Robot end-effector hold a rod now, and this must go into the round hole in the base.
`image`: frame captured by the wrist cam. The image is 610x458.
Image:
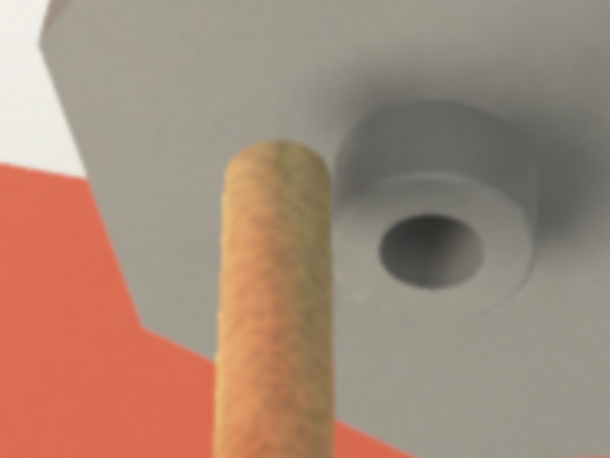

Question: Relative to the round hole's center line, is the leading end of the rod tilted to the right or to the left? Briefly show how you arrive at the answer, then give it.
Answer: Leading end at [278, 180]
20 mm back along its center line: [275, 368]
If it were straight, that would be at [254, 377]
The difference has a component of 21.1 px to the right
At about 14.45 px/mm, that's 21.1 / 14.45 = 1.5 mm
Its tail end leans asin(1.5 / 20) = 4° that way, so its leading end points to the left
So: Left
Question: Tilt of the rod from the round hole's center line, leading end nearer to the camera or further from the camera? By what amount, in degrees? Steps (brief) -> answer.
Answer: If it were straight, the rod would be seen about 44° from end-on
It's seen about 41° from end-on
Its tail end leans 44 - 41 = 3° nearer to the camera, so its leading end points further from the camera
So: Further, 3°
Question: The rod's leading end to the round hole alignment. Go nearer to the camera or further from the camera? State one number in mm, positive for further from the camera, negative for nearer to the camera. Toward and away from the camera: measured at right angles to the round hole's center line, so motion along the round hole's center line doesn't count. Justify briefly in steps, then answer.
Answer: Leading end at [278, 180], round hole at [431, 252]
Gap along the axis ≈ 0.5 mm
Pushed straight in, it lands at [278, 176]
Its miss has a component of 64.0 px nearer to the camera
Scale that way ≈ 9.2 px/mm
Offset = 64.0 / 9.2 = 7.0 mm
So: 7.0
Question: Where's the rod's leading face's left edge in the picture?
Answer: [225, 178]
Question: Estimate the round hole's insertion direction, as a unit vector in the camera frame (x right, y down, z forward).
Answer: [0.00, -0.68, 0.74]
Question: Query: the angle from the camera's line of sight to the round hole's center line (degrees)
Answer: 45°
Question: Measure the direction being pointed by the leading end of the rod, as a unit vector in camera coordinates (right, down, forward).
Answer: [-0.08, -0.64, 0.76]
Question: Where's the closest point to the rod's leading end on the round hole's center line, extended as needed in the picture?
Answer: [431, 257]
